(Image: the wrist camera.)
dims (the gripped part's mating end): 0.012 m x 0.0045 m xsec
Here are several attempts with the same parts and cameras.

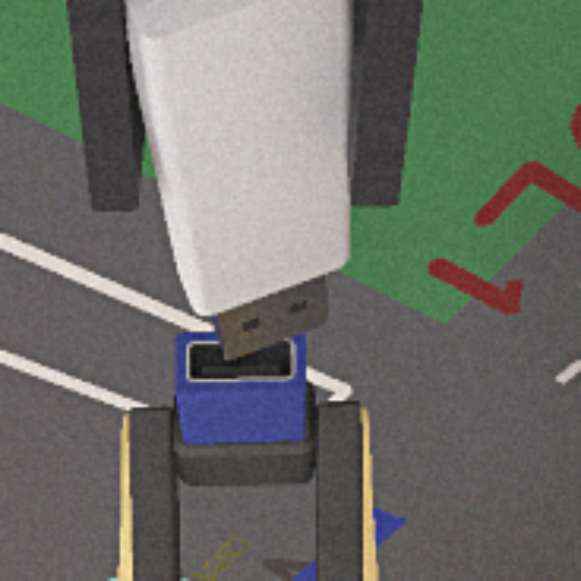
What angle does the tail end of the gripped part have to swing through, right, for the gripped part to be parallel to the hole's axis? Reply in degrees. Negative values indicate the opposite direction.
2

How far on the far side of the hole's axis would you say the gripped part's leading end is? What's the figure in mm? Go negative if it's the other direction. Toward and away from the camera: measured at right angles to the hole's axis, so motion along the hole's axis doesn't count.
-3.5

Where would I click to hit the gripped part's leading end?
(270, 327)

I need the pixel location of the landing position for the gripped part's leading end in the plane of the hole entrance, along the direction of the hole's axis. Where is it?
(271, 383)

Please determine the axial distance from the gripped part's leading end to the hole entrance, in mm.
11.9 mm

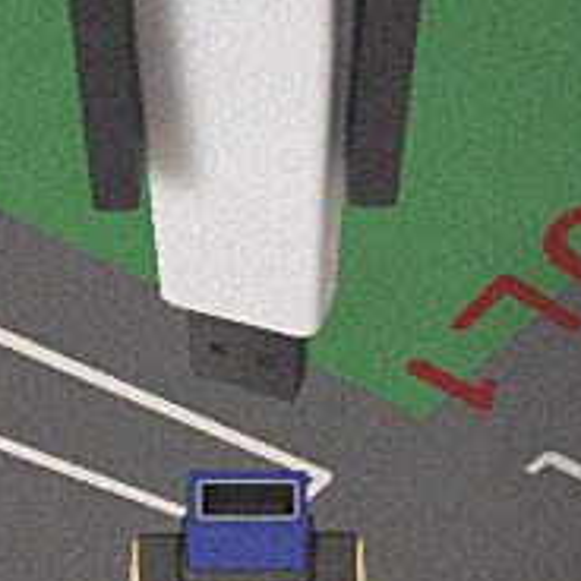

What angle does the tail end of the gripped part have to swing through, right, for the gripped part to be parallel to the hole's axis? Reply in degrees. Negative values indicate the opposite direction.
1

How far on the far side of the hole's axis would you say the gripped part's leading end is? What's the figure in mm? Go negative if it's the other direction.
1.4

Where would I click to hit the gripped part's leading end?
(249, 375)

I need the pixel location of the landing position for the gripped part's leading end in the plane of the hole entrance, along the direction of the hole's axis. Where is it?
(248, 489)

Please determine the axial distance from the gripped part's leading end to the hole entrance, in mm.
27.0 mm

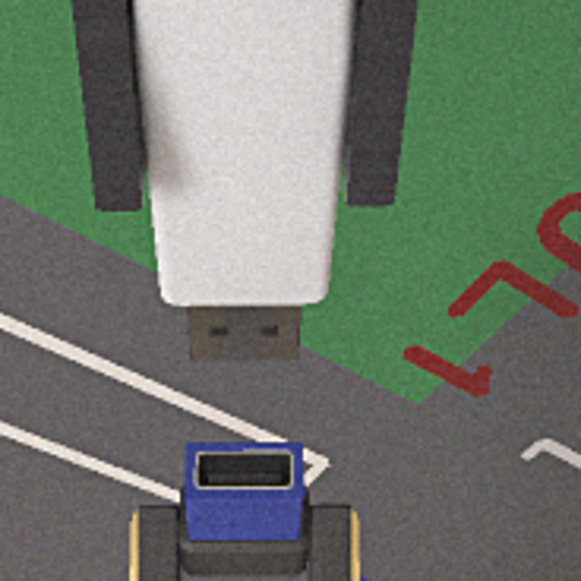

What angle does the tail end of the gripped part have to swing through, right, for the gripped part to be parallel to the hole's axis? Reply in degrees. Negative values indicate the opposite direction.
0

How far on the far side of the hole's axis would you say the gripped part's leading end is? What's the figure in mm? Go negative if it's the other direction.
0.0

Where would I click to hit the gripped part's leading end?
(244, 344)

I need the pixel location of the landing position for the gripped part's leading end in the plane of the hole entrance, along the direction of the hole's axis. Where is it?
(244, 469)

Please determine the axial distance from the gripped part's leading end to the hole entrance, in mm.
28.9 mm

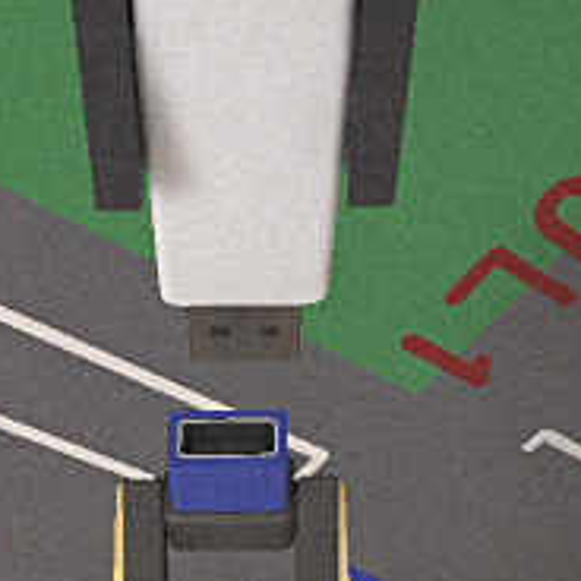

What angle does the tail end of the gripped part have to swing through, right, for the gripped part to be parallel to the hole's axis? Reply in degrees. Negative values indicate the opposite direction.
-1

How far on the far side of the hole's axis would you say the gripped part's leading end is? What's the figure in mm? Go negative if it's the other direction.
-3.6

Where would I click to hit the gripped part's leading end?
(244, 344)

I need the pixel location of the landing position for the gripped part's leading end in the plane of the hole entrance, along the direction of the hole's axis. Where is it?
(246, 461)

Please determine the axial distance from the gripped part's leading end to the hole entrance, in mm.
25.8 mm

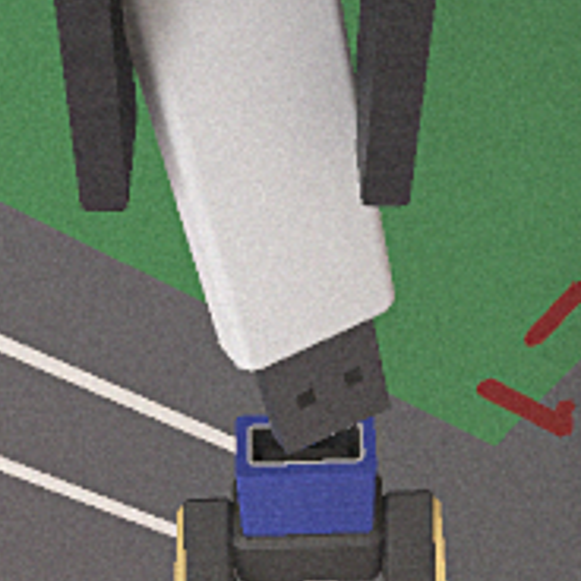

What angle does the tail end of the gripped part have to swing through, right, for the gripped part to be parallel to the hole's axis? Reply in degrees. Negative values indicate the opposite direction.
11

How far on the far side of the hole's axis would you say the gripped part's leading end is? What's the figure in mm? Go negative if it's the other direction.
-4.5

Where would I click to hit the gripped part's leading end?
(331, 422)

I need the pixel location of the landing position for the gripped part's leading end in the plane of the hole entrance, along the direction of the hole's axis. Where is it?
(331, 475)

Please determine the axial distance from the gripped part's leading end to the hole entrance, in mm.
9.8 mm

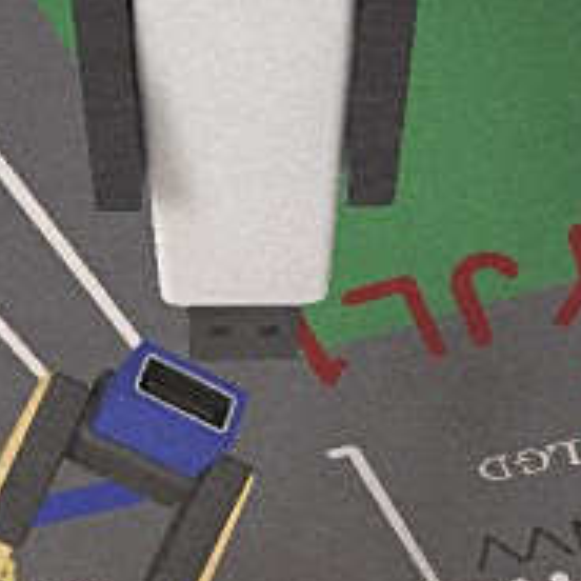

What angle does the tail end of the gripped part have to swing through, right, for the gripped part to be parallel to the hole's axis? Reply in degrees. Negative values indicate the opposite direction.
23

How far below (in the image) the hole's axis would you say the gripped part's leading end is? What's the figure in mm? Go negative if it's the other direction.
2.5

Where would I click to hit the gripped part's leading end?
(244, 344)

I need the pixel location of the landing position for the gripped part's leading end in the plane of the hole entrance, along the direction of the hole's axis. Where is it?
(178, 410)

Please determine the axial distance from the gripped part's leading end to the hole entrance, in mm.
21.0 mm

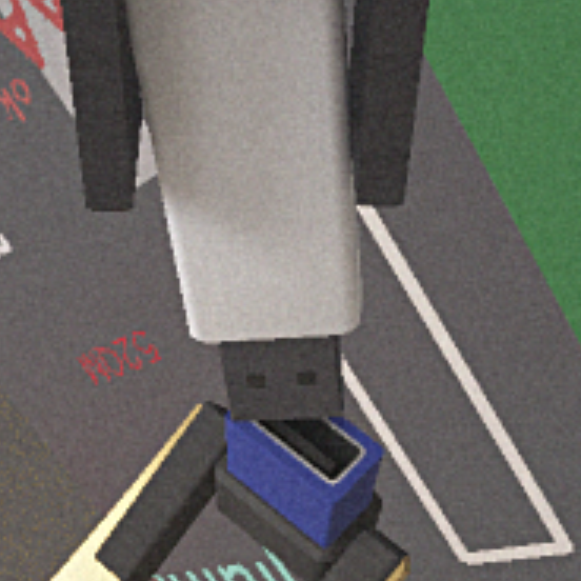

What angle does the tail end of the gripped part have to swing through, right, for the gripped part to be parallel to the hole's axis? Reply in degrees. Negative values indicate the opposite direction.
10

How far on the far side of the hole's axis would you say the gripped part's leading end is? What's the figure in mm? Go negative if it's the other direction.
1.6

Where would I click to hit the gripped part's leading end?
(288, 406)

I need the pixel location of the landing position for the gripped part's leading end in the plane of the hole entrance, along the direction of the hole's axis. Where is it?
(287, 417)

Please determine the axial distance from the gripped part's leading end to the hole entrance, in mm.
2.4 mm

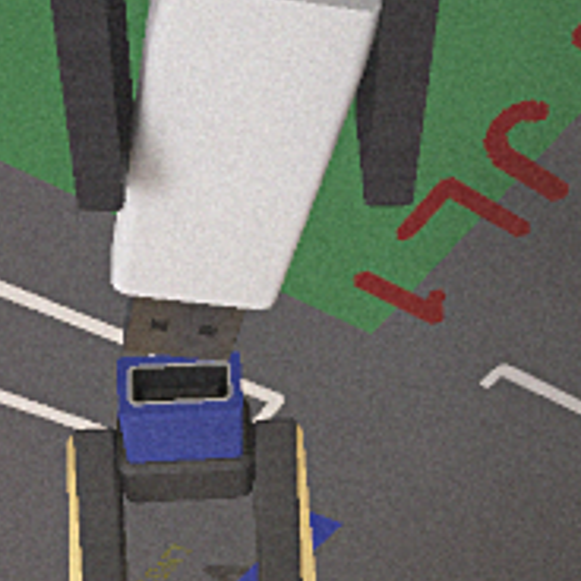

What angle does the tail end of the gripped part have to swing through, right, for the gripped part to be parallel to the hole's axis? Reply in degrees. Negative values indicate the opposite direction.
-12

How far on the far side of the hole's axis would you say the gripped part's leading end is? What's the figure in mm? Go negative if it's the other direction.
-6.2

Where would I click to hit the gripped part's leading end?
(176, 340)

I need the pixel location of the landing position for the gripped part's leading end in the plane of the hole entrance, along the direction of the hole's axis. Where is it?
(184, 425)

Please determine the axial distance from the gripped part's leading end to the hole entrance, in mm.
19.2 mm
